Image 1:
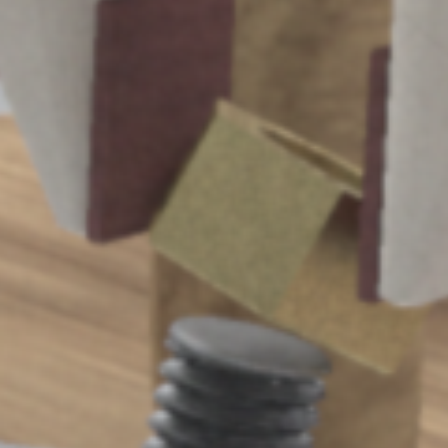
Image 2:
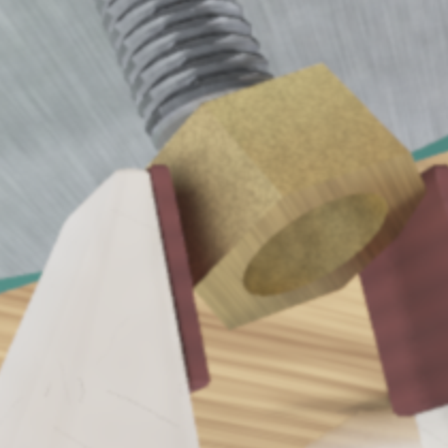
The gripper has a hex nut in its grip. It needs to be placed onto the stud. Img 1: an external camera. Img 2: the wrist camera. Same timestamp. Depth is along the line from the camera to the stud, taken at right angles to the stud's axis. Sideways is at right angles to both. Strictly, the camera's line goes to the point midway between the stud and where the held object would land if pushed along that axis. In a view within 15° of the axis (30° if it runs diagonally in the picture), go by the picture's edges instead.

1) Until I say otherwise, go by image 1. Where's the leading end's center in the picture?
(268, 299)
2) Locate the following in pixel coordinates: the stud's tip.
(252, 341)
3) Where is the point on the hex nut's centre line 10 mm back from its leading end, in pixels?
(338, 174)
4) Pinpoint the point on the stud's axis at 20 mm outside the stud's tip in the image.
(319, 65)
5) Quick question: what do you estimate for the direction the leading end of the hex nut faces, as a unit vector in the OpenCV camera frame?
[-0.48, 0.87, 0.05]
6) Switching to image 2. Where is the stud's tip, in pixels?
(219, 127)
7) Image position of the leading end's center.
(236, 153)
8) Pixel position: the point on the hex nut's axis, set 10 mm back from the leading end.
(312, 244)
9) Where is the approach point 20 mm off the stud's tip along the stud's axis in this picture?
(315, 347)
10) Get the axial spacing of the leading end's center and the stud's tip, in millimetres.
3.0 mm
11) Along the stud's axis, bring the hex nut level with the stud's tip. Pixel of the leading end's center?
(222, 123)
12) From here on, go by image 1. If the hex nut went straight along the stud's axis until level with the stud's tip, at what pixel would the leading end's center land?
(258, 340)
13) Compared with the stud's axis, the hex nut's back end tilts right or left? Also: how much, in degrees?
Right, 15°
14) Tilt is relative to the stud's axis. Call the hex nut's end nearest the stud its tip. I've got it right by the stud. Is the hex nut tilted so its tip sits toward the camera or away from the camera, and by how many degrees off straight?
Tip toward the camera, 5°
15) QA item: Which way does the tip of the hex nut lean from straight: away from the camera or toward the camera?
The tip leans 5° toward the camera.
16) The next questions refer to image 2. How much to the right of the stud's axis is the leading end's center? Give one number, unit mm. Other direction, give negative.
0.4
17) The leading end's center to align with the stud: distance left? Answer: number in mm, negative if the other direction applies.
0.4
